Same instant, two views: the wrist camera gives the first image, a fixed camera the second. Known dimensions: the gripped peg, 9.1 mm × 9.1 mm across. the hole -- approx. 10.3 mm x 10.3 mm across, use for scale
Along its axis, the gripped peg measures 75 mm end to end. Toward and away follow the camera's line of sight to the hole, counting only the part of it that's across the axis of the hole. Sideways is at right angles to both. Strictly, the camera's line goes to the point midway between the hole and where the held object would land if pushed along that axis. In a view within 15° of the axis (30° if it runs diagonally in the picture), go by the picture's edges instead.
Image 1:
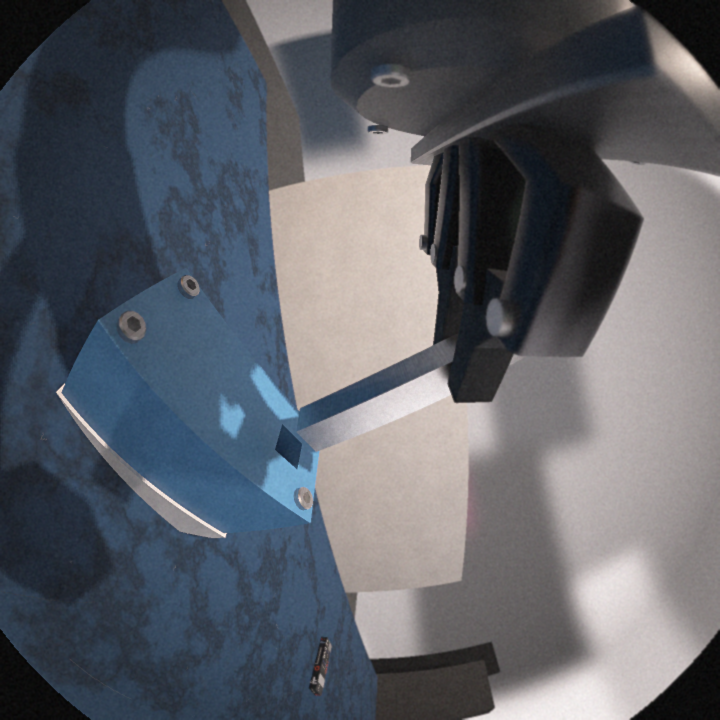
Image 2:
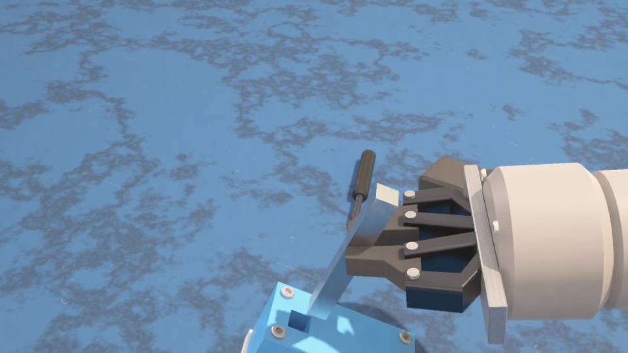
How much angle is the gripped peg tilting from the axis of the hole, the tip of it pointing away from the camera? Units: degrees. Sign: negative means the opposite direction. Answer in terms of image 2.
3
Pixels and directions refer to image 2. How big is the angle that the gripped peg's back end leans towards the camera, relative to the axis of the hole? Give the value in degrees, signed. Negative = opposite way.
3
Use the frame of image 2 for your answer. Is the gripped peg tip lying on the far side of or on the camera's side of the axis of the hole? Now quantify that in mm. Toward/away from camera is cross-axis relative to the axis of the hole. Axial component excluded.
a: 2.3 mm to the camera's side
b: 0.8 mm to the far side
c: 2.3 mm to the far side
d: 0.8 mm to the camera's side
c
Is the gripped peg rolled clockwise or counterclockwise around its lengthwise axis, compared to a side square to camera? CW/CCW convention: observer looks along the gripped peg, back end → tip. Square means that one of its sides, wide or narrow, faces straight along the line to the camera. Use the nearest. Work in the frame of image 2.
Counterclockwise
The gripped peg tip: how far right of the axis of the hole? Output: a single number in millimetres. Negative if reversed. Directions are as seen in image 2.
4.1
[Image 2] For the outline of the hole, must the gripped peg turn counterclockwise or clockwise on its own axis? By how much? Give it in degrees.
Clockwise, 1 deg
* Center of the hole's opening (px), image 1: (289, 446)
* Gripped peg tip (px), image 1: (307, 429)
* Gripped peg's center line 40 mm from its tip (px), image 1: (447, 367)
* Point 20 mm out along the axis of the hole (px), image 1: (346, 425)
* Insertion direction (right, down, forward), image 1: [-0.88, 0.41, 0.26]
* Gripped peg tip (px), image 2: (317, 309)
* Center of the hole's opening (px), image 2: (299, 321)
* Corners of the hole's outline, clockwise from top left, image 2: (291, 309), (311, 317), (308, 334), (287, 326)
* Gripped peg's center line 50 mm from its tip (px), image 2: (361, 237)
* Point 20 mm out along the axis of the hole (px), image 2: (315, 294)
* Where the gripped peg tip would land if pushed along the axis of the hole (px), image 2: (309, 323)
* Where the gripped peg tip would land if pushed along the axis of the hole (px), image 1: (279, 440)
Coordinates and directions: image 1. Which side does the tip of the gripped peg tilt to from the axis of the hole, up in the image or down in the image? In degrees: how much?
Down, 1 deg
